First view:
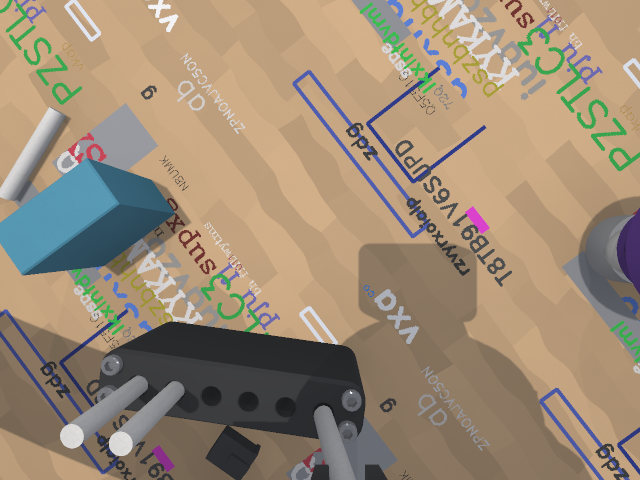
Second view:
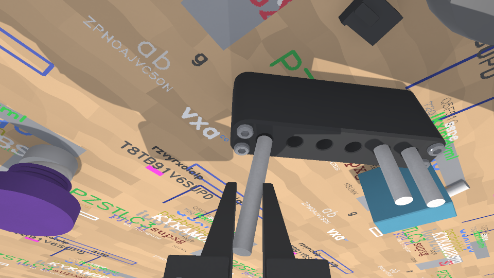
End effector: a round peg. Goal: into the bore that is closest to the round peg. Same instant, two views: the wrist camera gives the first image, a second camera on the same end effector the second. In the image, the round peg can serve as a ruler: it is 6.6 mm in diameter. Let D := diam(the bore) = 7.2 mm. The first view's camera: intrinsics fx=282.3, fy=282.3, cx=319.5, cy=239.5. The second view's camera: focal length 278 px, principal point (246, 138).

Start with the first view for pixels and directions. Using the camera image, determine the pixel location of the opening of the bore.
(323, 413)
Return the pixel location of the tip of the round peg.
(322, 415)
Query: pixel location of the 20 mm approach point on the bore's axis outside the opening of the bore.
(321, 456)
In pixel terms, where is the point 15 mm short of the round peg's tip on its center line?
(331, 445)
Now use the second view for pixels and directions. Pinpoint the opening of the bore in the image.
(264, 139)
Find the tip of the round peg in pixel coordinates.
(264, 140)
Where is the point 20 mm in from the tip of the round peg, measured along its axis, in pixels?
(256, 178)
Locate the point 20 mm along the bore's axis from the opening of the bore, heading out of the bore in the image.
(266, 177)
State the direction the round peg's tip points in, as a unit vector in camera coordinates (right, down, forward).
[0.20, -0.72, 0.67]
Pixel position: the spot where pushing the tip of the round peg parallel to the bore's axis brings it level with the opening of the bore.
(264, 139)
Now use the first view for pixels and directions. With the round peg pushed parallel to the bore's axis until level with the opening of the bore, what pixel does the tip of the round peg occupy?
(322, 413)
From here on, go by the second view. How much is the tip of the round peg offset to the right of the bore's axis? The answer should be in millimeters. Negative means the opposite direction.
0.1
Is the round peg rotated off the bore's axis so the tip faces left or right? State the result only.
right
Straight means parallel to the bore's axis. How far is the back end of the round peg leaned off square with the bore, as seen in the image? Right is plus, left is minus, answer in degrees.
-11.6°
